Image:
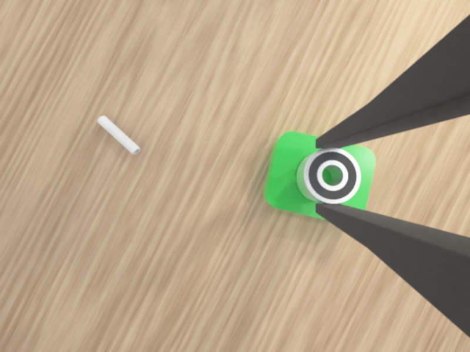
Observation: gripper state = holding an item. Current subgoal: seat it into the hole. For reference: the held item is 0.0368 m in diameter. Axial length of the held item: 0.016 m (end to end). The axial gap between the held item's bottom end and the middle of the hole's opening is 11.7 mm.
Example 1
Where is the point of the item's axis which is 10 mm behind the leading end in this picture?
(328, 176)
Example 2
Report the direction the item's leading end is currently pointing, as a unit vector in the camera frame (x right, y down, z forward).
[-0.01, 0.08, 1.00]
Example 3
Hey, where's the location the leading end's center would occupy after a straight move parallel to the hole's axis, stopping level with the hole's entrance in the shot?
(315, 177)
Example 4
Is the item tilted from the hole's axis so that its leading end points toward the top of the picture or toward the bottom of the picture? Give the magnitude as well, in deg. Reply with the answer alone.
4° down
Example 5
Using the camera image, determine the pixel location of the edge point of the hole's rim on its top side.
(319, 153)
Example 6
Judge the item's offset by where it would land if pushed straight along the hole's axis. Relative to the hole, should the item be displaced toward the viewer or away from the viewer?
Away from the viewer
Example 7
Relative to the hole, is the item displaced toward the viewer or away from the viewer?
Toward the viewer
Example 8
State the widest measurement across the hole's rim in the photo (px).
48
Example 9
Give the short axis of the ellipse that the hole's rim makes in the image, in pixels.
48
